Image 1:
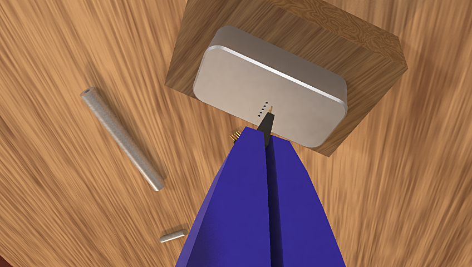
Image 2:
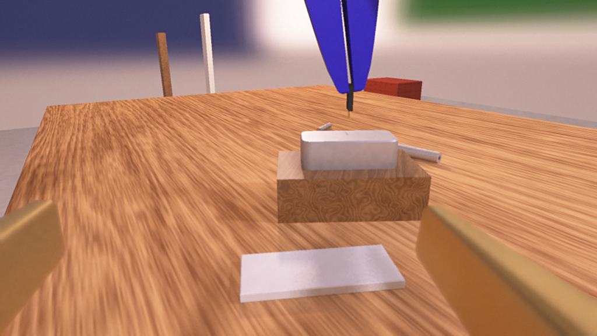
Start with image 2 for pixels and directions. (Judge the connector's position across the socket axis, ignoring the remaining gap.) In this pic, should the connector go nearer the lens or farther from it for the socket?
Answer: Farther
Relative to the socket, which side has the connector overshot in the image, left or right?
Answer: Right
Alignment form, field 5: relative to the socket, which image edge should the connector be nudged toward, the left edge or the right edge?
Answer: Left edge
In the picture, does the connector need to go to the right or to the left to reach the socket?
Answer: It needs to go to the left.
